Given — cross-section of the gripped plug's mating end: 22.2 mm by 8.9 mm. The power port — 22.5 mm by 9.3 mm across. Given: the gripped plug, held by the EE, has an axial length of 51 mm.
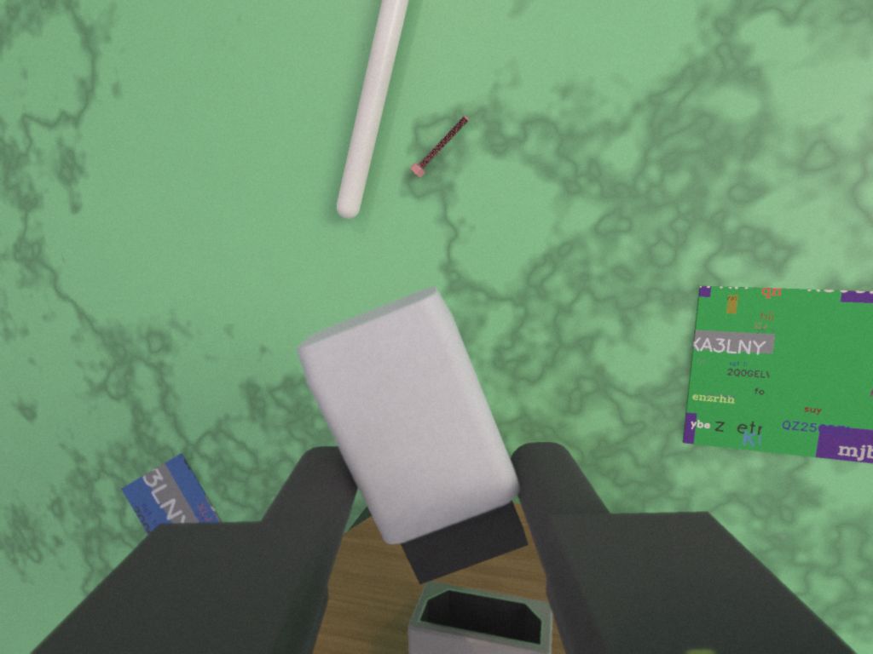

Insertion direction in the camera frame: [0.01, 0.99, 0.16]
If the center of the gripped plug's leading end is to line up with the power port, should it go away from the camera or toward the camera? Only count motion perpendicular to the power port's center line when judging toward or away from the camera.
Toward
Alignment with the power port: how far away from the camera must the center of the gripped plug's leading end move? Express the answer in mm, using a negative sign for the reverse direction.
-4.4
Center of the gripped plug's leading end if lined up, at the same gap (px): (482, 564)
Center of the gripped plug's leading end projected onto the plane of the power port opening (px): (472, 596)
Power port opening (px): (482, 613)
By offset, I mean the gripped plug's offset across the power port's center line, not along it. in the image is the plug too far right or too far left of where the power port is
too far left
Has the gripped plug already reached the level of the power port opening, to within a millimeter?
No
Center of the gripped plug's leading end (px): (472, 549)
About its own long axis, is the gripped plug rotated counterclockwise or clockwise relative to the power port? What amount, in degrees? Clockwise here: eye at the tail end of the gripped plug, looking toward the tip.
Counterclockwise, 16 deg
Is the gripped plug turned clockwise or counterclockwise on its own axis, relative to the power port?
Counterclockwise
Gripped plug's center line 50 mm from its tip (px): (371, 323)
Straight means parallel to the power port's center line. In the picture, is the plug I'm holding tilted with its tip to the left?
No
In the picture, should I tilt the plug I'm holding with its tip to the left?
Yes
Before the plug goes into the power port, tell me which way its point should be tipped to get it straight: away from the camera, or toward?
Toward
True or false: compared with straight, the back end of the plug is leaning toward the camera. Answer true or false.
true
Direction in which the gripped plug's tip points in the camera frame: [0.37, 0.91, 0.21]
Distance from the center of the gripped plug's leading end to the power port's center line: 4.8 mm
